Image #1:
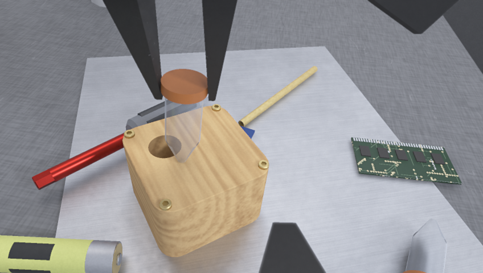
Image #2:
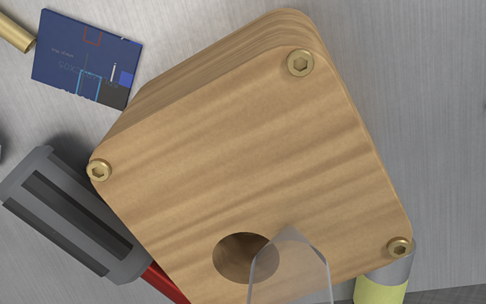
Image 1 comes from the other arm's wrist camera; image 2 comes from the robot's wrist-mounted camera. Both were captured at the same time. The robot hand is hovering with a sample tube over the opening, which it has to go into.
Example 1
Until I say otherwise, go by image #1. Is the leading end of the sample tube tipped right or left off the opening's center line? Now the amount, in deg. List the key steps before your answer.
Leading end at (181, 160)
50 mm back along its center line: (185, 82)
If it were straight, that would be at (177, 84)
The difference has a component of 8.1 px right
At about 2.24 px/mm, that's 8.1 / 2.24 = 3.6 mm
Its rear end leans asin(3.6 / 50) = 4° that way, so its leading end points left
So: Left, 4°
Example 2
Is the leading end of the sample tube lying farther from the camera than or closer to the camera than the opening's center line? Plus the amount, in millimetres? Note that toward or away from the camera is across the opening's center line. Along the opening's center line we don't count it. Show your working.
Image #1: leading end at (181, 160), opening at (165, 146)
Image #2: leading end at (290, 232), opening at (245, 259)
Let g be the gap along the axis, d the offset away from image #1's camera, and s the offset to the right in image #1
s ≈ 8.6 mm
In image #1 it looks -8.4 mm out along the axis: 0.71 g + 0.7 d - 0.02 s = -8.4
In image #2 it looks 11.0 mm across the axis (right is positive): -0.97 d - 0.24 s = 11.0
Solving: g = 1.7 mm, d = -13.5 mm
So: Closer, 13.5 mm
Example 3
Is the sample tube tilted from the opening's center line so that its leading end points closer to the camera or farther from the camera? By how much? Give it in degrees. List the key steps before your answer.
Leading end at (181, 160)
50 mm back along its center line: (185, 82)
If it were straight, that would be at (177, 84)
The difference has a component of 2.1 px farther from the camera
At about 1.28 px/mm, that's 2.1 / 1.28 = 1.6 mm
Its rear end leans asin(1.6 / 50) = 2° that way, so its leading end points closer to the camera
So: Closer, 2°
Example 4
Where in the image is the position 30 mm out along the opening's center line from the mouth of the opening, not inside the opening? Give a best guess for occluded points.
(160, 105)
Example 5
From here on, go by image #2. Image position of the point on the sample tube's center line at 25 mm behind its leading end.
(289, 300)
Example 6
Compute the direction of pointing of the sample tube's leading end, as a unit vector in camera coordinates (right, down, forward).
[0.10, -0.41, 0.91]
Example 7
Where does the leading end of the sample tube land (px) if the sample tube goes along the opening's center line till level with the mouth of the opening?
(289, 228)
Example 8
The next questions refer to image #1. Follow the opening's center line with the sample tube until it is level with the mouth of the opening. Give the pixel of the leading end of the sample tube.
(181, 162)
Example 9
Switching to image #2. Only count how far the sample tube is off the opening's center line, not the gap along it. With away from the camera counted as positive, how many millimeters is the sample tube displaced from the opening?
-10.8 mm
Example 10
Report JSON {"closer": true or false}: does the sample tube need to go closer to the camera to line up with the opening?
{"closer": false}
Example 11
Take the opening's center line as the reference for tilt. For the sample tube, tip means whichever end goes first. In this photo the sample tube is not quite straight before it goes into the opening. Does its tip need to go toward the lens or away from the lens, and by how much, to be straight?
Toward the lens, 4°
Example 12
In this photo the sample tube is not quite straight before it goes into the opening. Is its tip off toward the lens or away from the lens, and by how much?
Away from the lens, 4°
